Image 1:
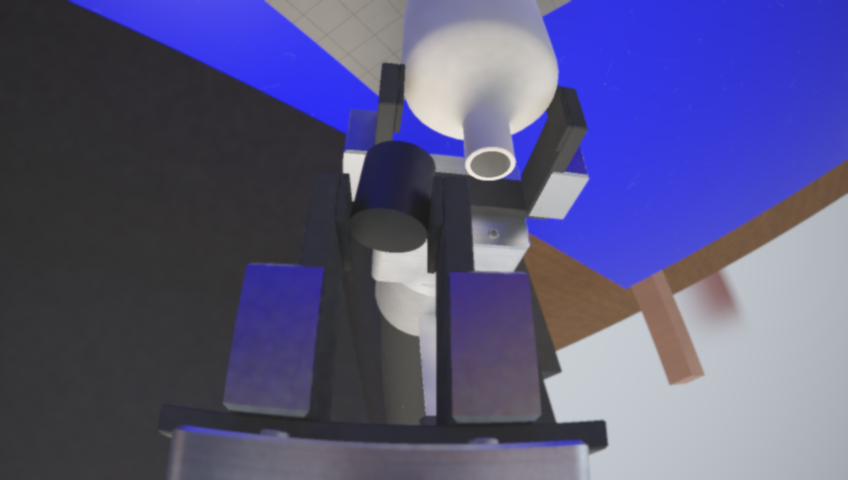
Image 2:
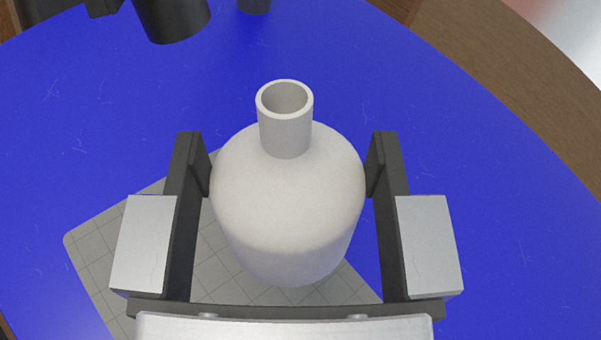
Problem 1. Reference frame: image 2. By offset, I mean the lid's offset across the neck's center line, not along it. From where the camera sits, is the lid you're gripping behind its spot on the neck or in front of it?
Behind
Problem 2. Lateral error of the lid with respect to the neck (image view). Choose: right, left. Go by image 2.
Left
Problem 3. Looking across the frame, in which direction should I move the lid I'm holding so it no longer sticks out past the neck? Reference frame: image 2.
To the right.
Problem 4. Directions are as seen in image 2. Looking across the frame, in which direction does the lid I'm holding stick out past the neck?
To the left.
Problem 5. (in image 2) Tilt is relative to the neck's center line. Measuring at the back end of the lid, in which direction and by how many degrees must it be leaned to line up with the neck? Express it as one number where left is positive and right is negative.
-6°
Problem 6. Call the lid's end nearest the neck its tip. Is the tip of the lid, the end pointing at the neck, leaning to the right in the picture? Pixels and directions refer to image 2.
Yes
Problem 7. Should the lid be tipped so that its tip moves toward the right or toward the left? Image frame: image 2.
Its tip should move toward the left.
